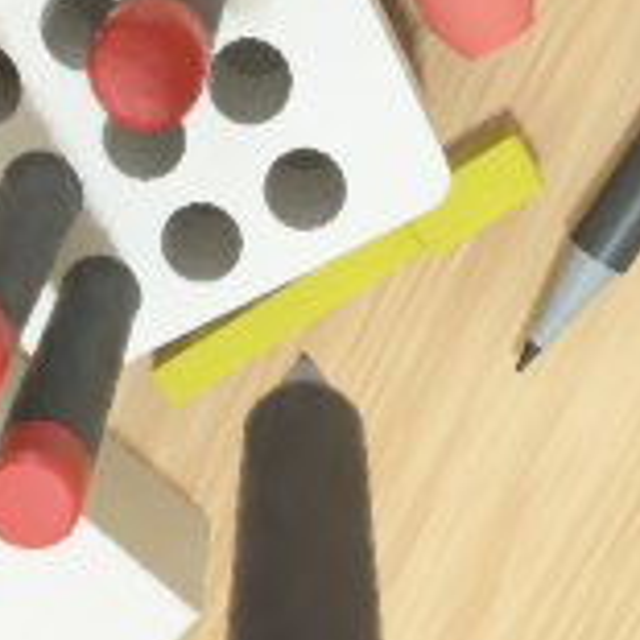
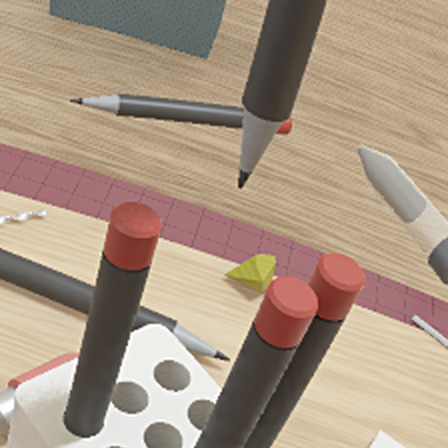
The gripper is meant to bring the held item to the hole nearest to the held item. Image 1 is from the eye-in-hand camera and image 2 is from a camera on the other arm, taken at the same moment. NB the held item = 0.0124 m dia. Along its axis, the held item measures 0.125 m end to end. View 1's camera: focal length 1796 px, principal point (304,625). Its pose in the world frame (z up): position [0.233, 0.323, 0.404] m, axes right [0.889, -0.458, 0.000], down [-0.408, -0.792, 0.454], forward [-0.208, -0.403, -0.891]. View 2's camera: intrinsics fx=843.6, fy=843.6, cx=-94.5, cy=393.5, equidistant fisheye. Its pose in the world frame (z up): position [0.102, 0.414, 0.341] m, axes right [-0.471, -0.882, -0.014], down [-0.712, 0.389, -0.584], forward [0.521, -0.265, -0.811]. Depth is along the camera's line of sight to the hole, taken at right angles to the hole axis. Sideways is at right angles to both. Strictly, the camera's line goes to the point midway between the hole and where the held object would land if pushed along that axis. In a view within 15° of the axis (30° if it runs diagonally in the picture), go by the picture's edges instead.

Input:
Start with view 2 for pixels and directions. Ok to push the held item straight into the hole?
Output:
Yes. It's lined up and straight, so slide it straight in.
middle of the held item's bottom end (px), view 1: (304,357)
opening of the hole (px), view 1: (305,189)
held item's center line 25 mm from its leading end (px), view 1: (304,436)
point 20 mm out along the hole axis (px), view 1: (305,222)
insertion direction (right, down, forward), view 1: [0.00, -0.45, 0.89]
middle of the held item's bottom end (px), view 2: (240,187)
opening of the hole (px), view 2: (172,375)
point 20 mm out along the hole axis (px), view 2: (187,336)
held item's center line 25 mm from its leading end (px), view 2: (265,108)
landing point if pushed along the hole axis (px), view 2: (172,375)
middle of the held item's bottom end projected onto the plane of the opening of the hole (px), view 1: (304,189)
